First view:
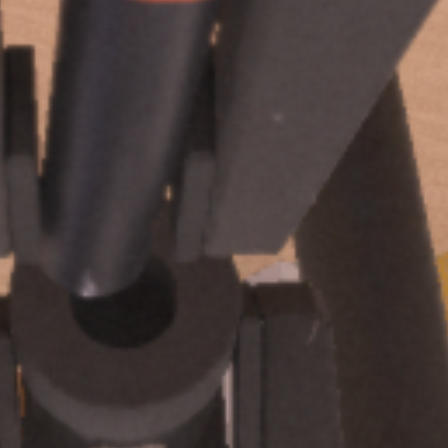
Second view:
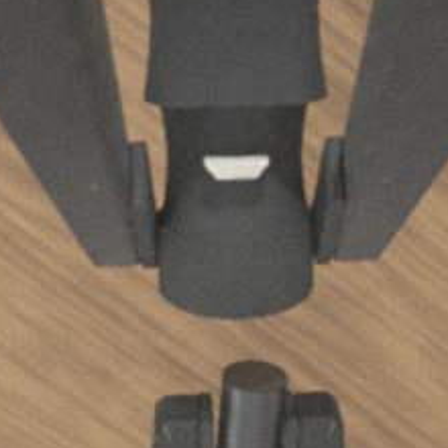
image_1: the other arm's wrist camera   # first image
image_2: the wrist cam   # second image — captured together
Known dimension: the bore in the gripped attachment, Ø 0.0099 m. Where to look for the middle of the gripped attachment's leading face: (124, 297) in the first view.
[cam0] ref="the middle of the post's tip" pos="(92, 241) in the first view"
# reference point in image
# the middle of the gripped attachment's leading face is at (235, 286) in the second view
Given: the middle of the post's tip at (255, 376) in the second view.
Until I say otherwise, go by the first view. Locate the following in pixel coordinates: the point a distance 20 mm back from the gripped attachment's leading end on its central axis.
(123, 364)

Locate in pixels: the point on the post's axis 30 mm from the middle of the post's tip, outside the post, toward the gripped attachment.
(69, 356)

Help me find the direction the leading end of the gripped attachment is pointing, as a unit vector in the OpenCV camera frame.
[-0.05, -0.23, -0.97]

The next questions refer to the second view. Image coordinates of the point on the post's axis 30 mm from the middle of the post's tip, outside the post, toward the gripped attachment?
(275, 174)

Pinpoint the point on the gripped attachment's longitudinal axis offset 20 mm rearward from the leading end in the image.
(234, 142)

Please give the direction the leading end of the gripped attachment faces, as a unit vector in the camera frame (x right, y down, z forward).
[0.03, 0.86, 0.50]

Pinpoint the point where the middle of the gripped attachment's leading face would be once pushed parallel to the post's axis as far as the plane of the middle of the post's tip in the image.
(228, 374)

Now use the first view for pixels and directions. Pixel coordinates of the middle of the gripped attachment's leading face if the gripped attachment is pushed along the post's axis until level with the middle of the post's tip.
(140, 238)
